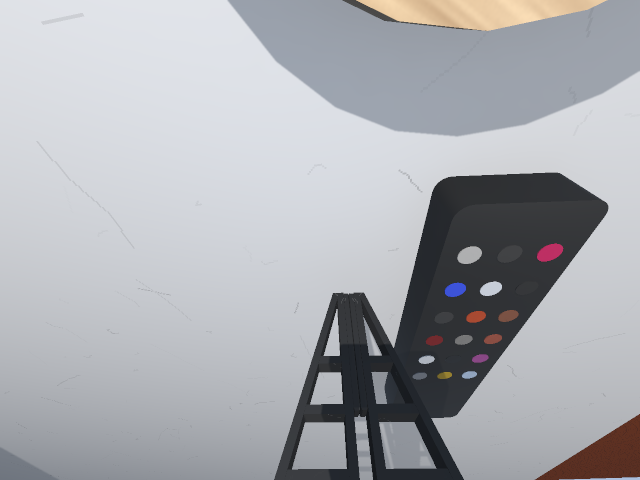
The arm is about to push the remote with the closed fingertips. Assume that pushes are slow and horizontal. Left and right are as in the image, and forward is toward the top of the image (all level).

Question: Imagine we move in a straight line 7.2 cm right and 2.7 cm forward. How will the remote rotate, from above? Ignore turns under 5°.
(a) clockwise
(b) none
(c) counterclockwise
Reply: a

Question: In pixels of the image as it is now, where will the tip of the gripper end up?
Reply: (567, 245)

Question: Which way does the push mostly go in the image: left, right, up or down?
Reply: right

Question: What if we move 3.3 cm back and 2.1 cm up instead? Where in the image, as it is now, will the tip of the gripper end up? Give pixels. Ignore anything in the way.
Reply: (347, 387)

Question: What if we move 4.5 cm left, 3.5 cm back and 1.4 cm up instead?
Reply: (244, 373)

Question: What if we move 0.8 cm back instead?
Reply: (346, 310)

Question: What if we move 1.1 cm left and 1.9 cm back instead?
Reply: (320, 324)

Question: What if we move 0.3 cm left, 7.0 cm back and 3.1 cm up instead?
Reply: (337, 444)
